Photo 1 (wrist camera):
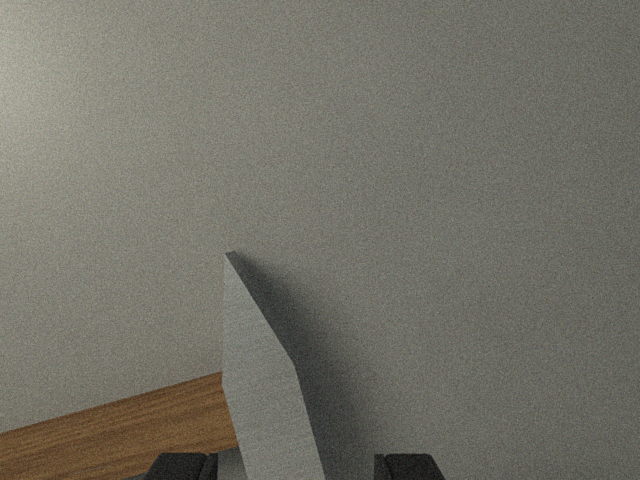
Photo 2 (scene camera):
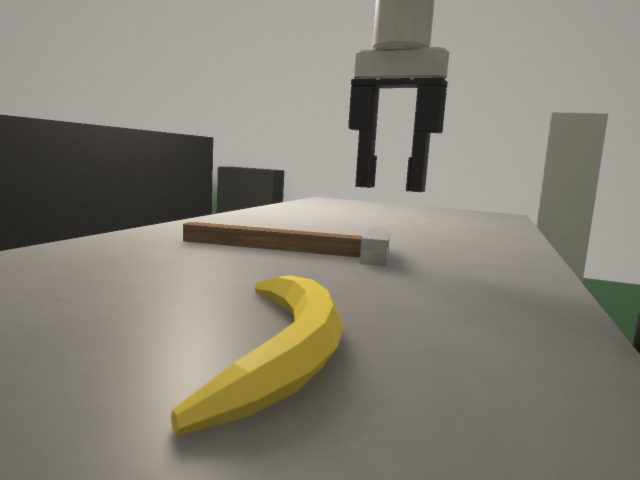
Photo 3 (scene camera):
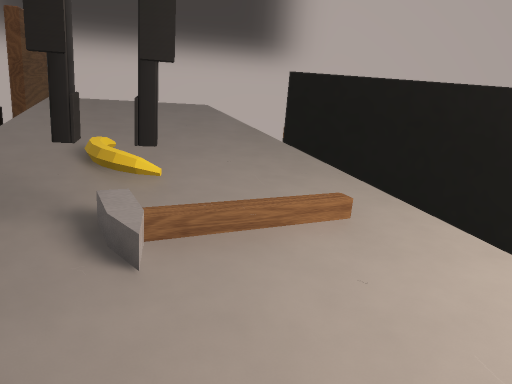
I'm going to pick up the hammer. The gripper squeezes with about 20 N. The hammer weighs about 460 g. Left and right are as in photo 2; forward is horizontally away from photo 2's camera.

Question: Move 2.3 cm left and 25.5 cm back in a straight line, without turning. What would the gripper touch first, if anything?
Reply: Nothing
